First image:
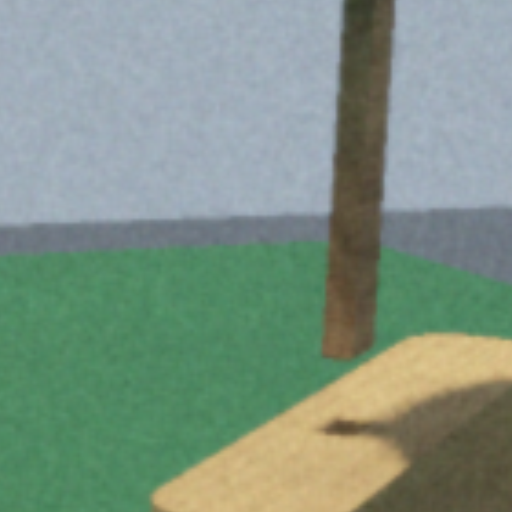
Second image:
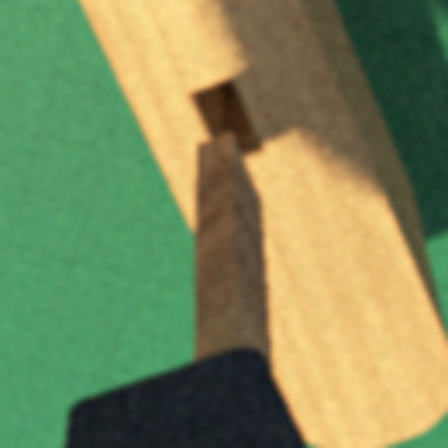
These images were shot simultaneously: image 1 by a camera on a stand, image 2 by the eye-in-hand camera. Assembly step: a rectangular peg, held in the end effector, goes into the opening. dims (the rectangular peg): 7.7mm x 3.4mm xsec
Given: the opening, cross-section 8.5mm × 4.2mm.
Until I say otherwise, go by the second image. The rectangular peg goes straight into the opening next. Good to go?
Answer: Yes. It's lined up and straight, so slide it straight in.
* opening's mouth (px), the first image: [344, 426]
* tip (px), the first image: [347, 354]
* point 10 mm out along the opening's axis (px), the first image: [350, 335]
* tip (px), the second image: [229, 170]
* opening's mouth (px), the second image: [227, 123]
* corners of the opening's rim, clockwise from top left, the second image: [190, 94], [231, 79], [264, 151], [223, 166]
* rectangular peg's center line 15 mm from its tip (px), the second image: [232, 267]
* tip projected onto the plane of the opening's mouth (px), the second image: [227, 125]
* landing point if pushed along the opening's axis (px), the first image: [343, 426]
